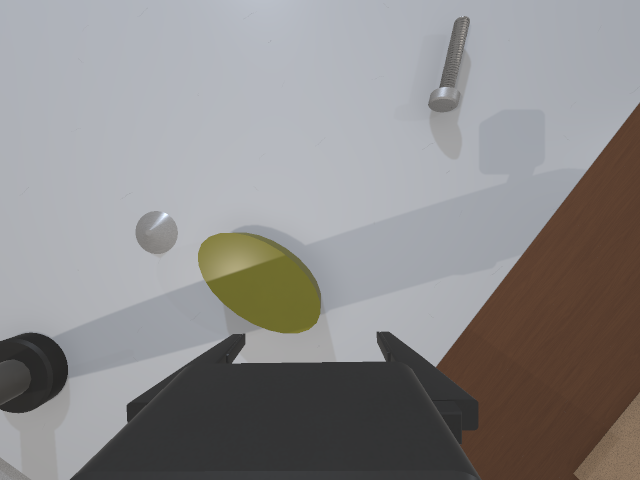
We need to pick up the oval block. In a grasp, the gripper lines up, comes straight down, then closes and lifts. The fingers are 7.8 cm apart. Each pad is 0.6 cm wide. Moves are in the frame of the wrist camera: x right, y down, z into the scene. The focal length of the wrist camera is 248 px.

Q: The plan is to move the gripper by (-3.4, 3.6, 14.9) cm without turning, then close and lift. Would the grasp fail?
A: Yes

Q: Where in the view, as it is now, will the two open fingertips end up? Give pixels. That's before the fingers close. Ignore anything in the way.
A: (254, 319) and (319, 318)
